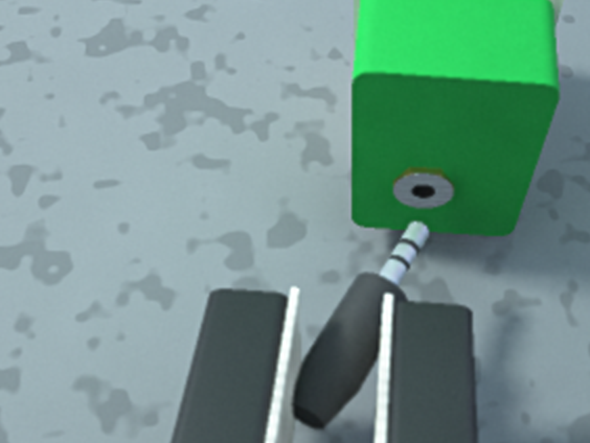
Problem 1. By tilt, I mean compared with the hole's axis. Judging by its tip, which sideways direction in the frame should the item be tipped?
Left
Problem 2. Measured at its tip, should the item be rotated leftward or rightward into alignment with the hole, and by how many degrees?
Leftward, 23°
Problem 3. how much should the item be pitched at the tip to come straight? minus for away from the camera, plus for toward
+7°
